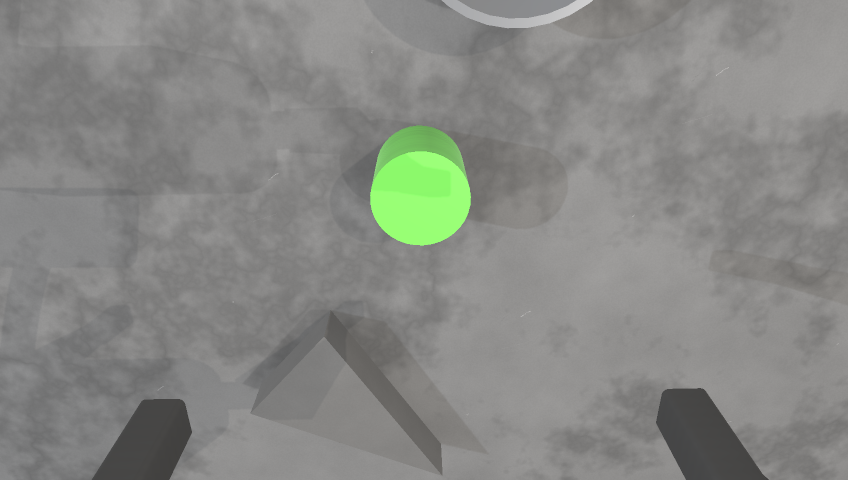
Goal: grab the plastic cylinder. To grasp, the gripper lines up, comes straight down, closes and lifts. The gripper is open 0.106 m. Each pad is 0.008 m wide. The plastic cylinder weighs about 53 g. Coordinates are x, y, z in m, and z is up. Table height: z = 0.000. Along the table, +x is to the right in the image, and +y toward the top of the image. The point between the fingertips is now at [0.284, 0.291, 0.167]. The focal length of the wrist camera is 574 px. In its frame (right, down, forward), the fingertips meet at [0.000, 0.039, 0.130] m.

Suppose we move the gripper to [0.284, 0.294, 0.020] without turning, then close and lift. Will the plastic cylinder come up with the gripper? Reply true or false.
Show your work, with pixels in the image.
Open fingertips: [303, 184] and [535, 180]
Their height above the table: 0.020 m
Way in: clear.
The fingers overlap it by 0.023 m from their tips.
Width at the pads: 0.041 m
Once gripped, the pads press on it head-on.
Weight: about 53 g
Center of mass: [420, 183], 0.000 m horizontally from the middle of where it's gripped
The pads can hold that.
Answer: true
